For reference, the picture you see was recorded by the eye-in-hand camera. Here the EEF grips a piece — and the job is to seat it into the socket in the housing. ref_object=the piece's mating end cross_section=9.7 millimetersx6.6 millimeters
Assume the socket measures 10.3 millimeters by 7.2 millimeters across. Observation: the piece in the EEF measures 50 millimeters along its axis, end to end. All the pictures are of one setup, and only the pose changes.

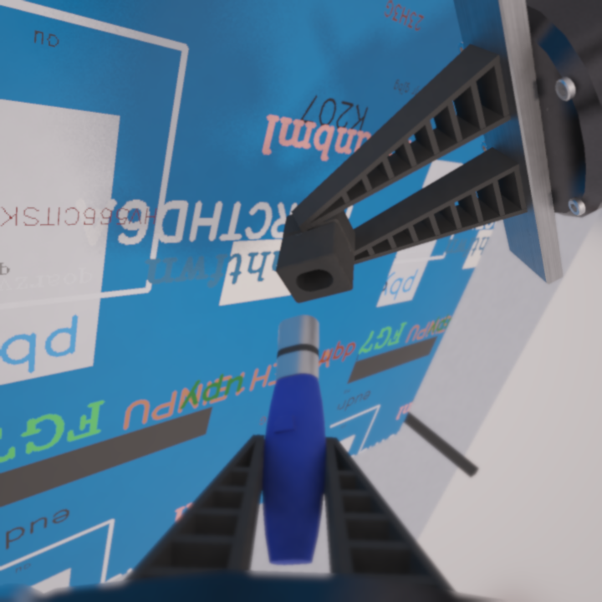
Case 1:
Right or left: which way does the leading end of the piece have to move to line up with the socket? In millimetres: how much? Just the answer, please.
right, 2.5 mm

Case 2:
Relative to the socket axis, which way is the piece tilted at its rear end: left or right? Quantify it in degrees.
right, 5°

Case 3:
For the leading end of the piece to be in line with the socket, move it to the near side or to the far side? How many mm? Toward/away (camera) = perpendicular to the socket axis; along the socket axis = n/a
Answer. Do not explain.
far side, 4.1 mm
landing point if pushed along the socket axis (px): [306, 268]
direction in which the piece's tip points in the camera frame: [0.03, -0.80, 0.59]
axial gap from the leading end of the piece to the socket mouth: 19.1 mm

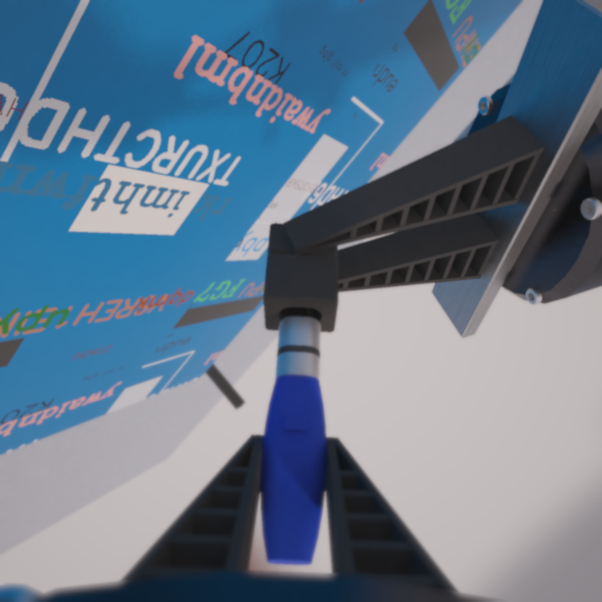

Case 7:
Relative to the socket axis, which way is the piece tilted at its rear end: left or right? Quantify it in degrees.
0°

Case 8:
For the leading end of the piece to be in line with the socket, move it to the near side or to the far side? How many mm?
near side, 0.2 mm
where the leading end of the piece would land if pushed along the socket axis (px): [300, 316]
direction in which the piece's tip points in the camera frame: [0.04, -0.80, 0.60]
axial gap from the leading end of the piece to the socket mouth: 2.2 mm

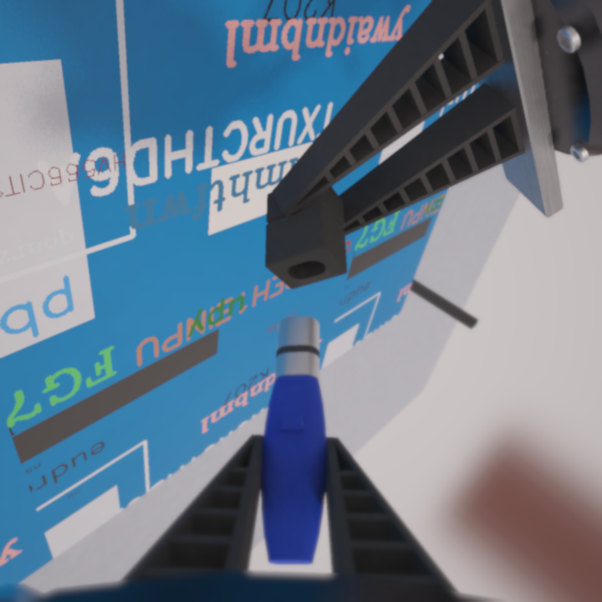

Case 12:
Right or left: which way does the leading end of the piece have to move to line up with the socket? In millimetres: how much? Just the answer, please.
right, 2.1 mm

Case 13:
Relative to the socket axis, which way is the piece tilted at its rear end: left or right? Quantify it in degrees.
left, 2°

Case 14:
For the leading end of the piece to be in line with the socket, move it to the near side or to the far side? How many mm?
far side, 3.0 mm
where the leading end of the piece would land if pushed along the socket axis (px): [298, 263]
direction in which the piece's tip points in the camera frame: [0.03, -0.80, 0.59]
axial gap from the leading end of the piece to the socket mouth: 16.7 mm

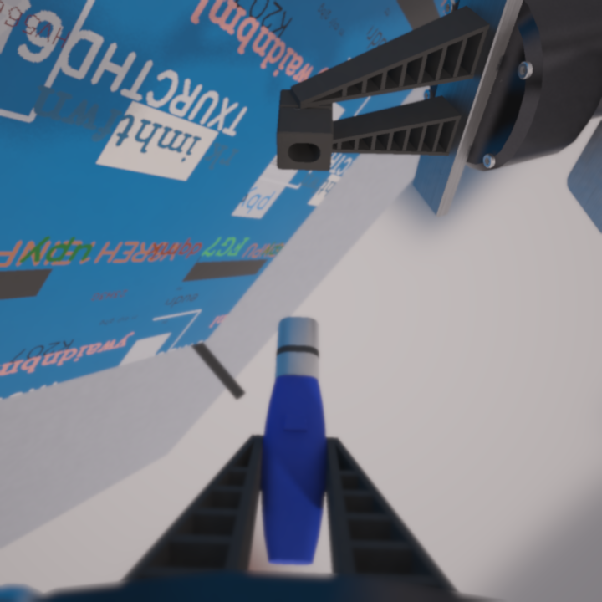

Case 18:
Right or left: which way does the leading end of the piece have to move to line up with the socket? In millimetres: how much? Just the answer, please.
left, 0.1 mm

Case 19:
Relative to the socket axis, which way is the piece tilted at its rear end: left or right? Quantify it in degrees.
0°

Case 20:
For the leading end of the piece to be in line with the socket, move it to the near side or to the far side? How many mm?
far side, 0.2 mm
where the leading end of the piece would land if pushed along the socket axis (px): [304, 152]
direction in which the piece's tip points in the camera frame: [0.03, -0.80, 0.60]
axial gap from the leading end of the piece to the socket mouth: 63.9 mm

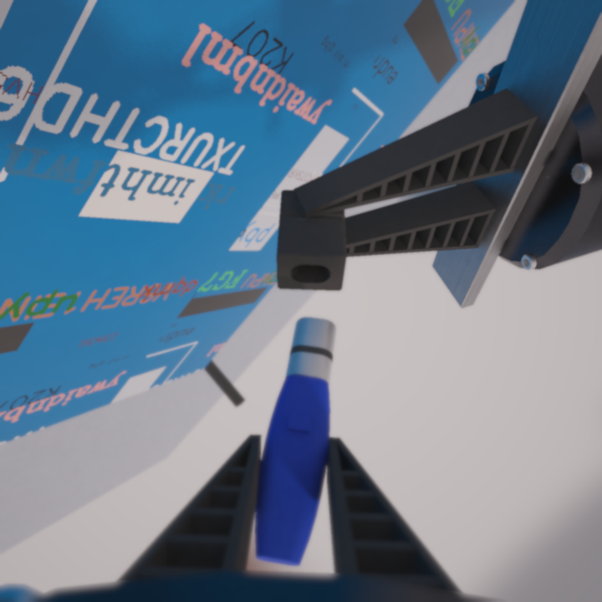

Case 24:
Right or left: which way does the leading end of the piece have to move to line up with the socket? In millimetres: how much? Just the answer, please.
left, 1.6 mm

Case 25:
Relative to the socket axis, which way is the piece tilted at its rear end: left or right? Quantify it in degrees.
left, 7°

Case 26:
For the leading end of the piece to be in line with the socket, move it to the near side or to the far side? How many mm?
far side, 0.6 mm
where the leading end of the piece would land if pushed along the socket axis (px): [316, 272]
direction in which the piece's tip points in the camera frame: [0.15, -0.80, 0.59]
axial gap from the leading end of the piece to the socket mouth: 15.9 mm

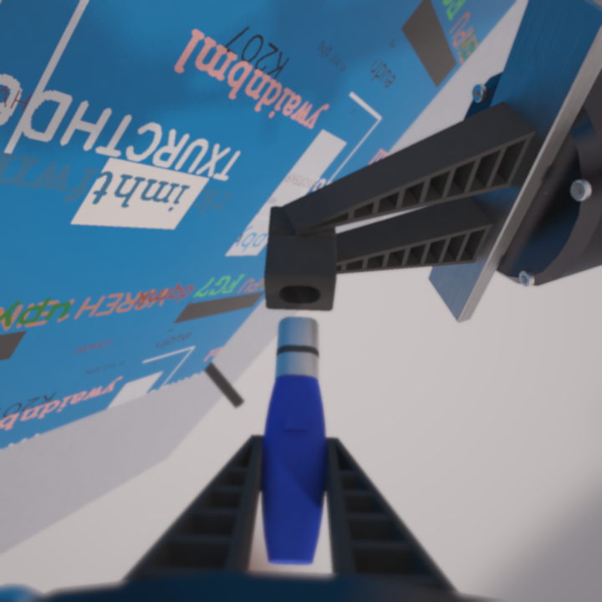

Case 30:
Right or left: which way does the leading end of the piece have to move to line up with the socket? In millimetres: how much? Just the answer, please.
0.0 mm

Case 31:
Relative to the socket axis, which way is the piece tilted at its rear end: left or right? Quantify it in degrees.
0°

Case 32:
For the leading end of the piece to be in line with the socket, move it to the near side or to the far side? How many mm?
0.0 mm
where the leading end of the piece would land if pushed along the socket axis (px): [299, 294]
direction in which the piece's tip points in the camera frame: [0.03, -0.80, 0.59]
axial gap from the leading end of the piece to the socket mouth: 8.6 mm

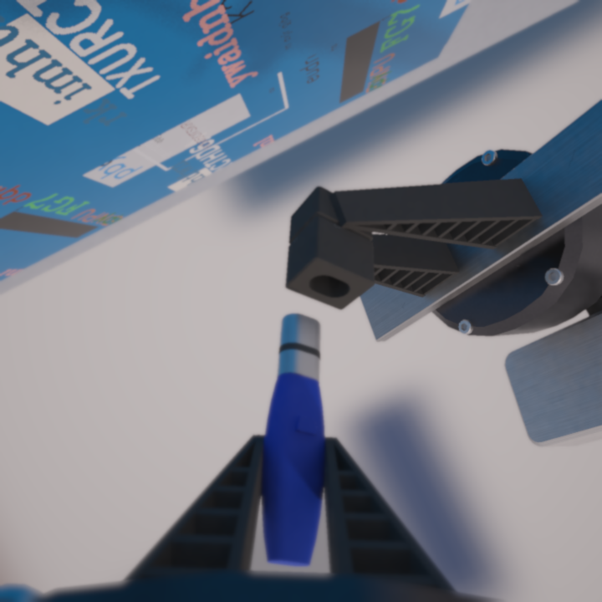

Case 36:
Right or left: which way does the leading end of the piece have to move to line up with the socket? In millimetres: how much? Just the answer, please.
right, 6.3 mm

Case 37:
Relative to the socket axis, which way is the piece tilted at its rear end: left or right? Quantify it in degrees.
0°

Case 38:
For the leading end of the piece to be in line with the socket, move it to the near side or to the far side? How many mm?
near side, 2.8 mm
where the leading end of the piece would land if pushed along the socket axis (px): [302, 292]
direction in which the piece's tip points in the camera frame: [0.04, -0.82, 0.57]
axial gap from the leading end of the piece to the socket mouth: 8.5 mm

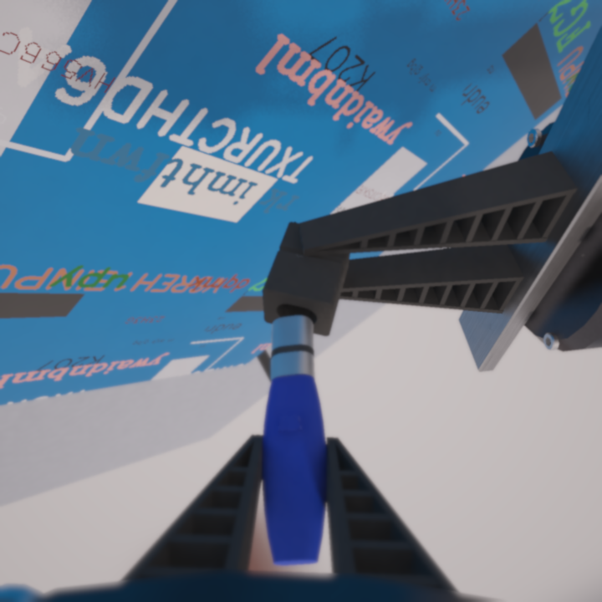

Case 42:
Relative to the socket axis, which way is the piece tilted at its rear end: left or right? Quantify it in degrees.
right, 16°

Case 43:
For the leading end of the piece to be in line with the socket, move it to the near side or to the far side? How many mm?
far side, 2.1 mm
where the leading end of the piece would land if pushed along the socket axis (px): [296, 309]
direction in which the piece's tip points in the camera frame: [-0.02, -0.81, 0.59]
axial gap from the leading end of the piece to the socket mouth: 4.2 mm
